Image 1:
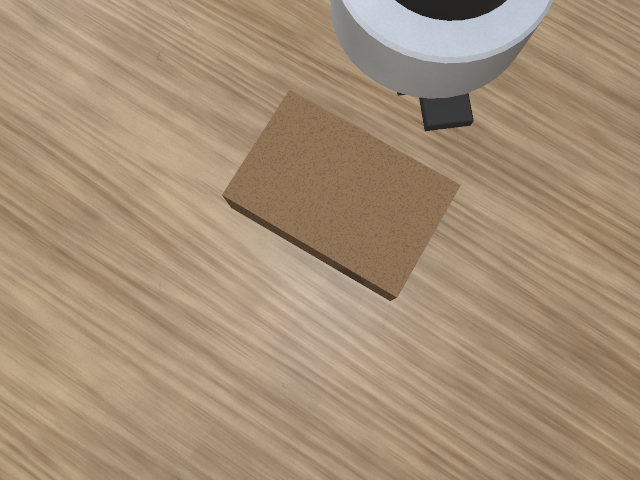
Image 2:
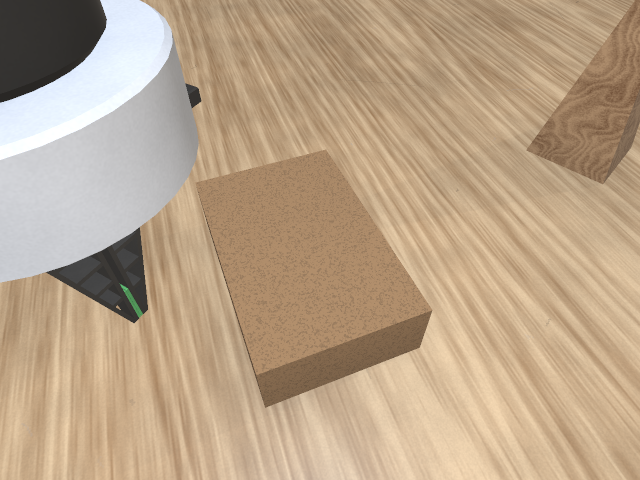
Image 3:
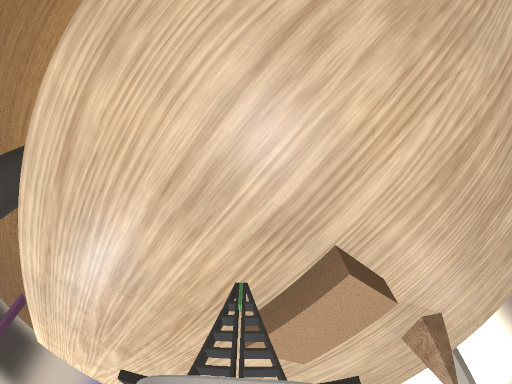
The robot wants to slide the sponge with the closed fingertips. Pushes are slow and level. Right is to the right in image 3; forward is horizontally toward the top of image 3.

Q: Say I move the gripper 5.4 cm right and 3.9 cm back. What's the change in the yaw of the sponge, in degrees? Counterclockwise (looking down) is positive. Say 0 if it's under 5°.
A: 0

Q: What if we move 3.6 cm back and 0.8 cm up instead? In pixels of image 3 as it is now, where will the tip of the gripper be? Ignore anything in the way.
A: (243, 326)
